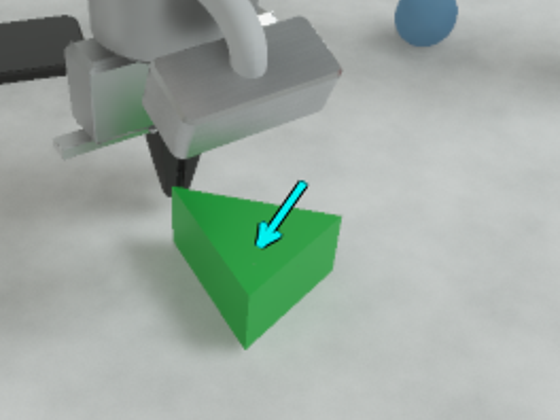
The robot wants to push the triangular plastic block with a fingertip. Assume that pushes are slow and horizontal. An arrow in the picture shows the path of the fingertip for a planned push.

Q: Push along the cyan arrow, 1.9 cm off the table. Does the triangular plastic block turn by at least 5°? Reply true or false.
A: false
